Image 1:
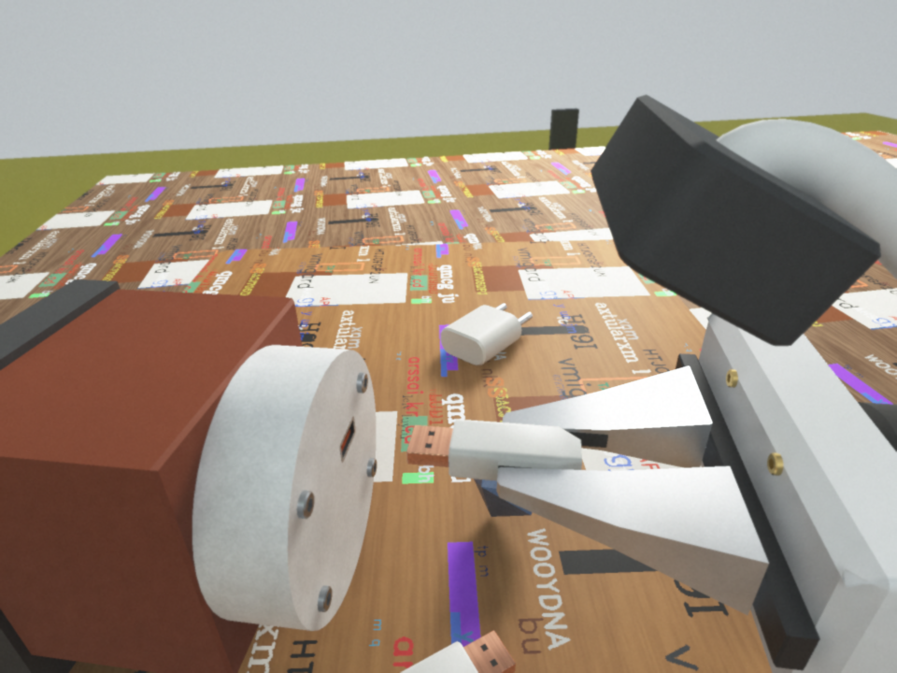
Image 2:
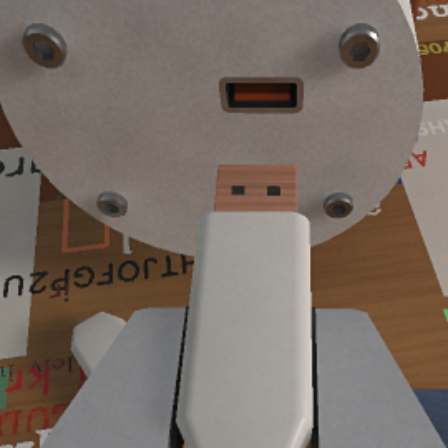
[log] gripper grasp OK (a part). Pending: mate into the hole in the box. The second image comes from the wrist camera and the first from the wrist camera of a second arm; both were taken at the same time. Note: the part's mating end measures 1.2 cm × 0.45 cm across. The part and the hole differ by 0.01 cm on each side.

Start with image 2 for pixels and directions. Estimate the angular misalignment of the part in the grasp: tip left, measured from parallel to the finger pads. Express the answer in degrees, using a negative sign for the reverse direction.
0
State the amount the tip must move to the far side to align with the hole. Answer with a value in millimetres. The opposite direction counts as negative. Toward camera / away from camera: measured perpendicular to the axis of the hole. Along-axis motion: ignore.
0.0
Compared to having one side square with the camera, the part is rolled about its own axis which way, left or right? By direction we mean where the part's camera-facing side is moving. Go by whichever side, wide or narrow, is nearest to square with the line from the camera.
Left
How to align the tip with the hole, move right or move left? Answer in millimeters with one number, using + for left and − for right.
0.0
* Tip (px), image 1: (410, 444)
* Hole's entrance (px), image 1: (347, 438)
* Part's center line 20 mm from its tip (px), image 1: (480, 449)
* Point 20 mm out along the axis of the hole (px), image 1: (415, 444)
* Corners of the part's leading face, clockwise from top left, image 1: (414, 424), (415, 436), (407, 464), (406, 452)
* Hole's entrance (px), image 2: (261, 95)
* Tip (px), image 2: (258, 174)
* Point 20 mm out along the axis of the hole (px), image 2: (257, 180)
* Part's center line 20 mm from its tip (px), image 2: (253, 279)
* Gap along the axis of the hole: 18.7 mm
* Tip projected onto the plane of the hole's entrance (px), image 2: (261, 95)
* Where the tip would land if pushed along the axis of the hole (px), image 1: (347, 438)
